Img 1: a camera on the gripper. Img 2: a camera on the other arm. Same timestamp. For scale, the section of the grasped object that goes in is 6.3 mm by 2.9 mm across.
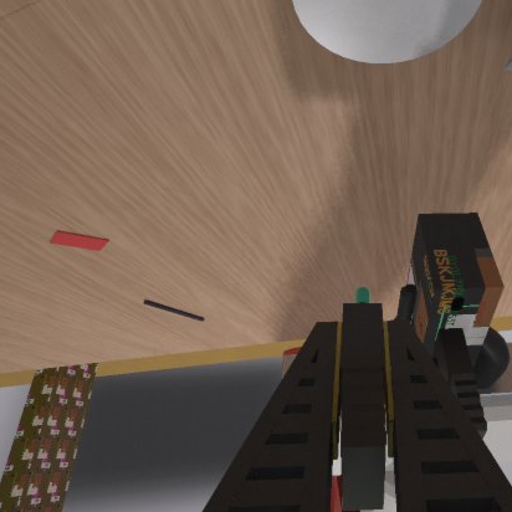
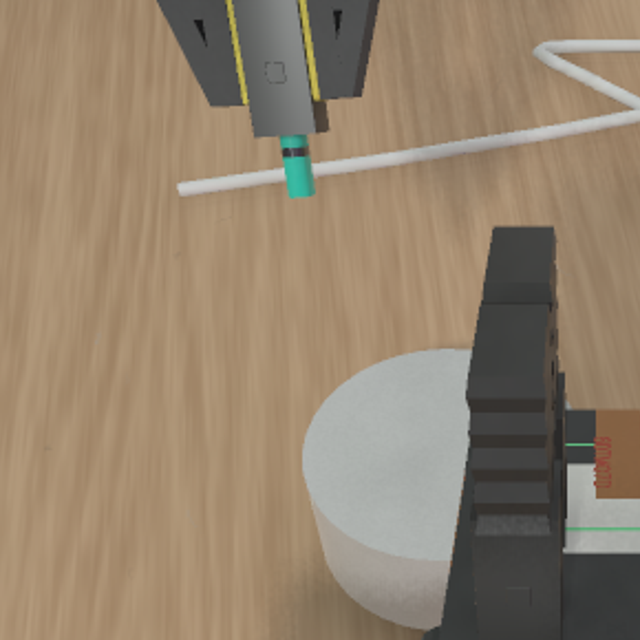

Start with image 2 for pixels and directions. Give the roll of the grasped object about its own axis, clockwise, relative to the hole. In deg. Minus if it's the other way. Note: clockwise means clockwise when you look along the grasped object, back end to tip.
-2
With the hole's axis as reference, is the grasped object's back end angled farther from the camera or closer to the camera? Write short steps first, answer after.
If it were straight, the grasped object would be seen about 71° from end-on
It's seen about 87° from end-on
Its back end leans 87 - 71 = 16° farther from the camera, so its tip points closer to the camera
Answer: farther
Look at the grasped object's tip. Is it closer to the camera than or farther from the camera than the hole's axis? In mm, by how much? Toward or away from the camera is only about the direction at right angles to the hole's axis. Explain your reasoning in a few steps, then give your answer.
Image 2: tip at (302, 196), hole at (536, 439)
Image 1: tip at (362, 297), hole at (457, 304)
Let g be the gap along the axis, d the offset away from image 2's camera, and s the offset to the right in image 2
s ≈ -26.5 mm
In image 2 it looks 32.6 mm out along the axis: 0.87 g + 0.49 d + 0.05 s = 32.6
In image 1 it looks -5.6 mm out along the axis: 0.85 g - 0.52 d + 0.09 s = -5.6
Solving: g = 18.5 mm, d = 36.4 mm
Answer: 36.4 mm farther
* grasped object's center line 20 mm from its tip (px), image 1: (362, 374)
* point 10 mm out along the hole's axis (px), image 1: (465, 334)
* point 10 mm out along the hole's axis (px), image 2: (534, 364)
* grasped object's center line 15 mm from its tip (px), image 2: (283, 71)
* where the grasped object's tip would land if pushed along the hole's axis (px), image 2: (321, 326)
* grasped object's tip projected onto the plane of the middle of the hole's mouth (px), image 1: (358, 235)
